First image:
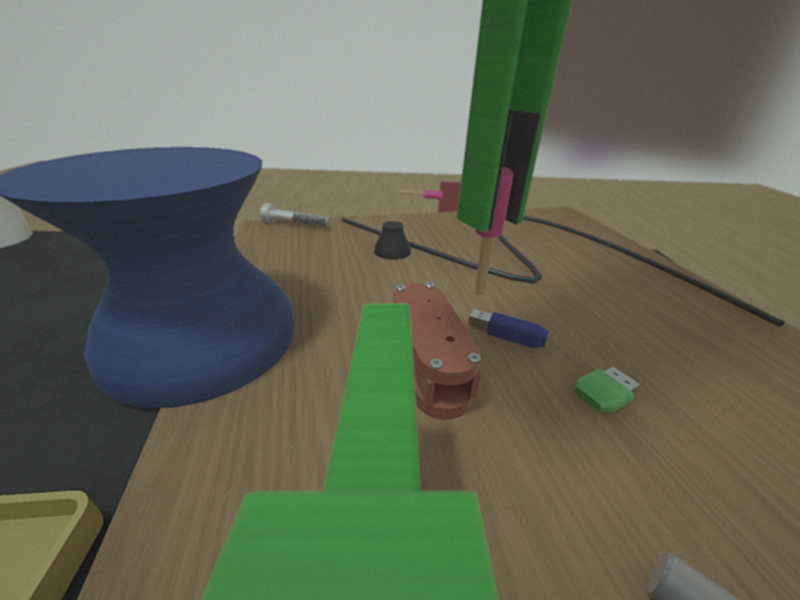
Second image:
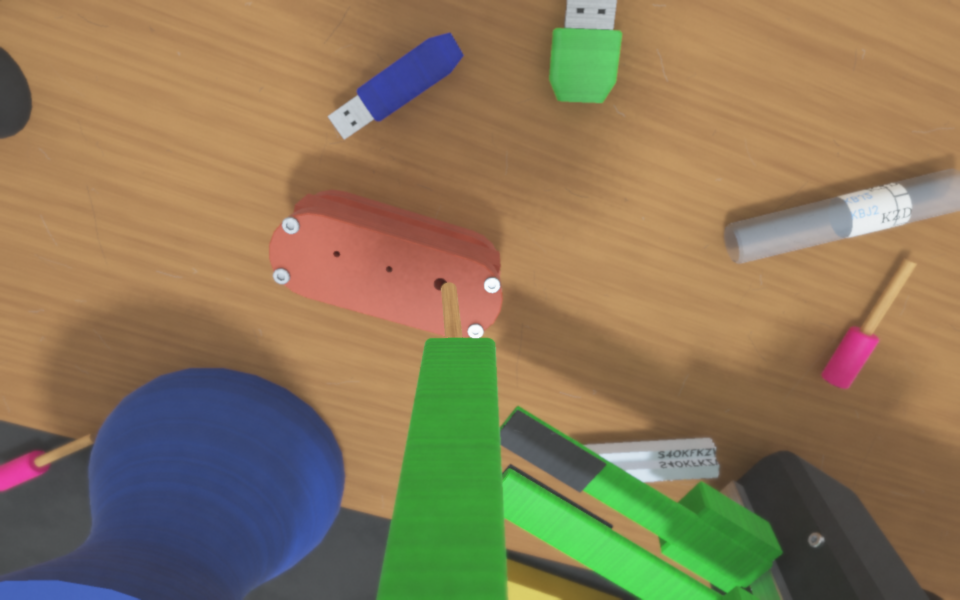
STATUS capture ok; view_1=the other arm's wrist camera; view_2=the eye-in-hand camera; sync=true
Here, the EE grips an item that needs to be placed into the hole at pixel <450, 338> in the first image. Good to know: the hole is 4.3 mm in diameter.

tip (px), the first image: (479, 292)
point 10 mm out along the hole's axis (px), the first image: (452, 321)
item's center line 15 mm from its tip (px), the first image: (483, 263)
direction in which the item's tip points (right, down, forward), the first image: [0.04, 0.74, 0.67]
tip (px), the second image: (448, 289)
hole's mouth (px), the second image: (440, 284)
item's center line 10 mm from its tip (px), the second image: (451, 310)
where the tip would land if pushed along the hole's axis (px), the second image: (453, 256)
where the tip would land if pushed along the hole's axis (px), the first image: (471, 337)
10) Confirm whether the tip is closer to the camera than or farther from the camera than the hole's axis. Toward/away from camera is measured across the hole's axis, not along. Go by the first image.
farther
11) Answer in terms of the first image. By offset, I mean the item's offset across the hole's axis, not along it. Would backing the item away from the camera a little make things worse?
Yes
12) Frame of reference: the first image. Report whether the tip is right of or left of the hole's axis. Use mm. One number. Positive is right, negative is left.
+9.3
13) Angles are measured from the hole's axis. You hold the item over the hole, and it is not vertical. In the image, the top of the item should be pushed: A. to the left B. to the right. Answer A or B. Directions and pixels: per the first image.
B
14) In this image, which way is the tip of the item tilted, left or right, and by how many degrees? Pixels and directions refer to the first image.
Right, 2 degrees
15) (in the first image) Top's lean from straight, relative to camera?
10° toward the camera.
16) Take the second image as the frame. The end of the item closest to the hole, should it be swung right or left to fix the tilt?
It should be swung right.
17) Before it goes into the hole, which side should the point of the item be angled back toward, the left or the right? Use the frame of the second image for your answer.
It should be angled back toward the right.
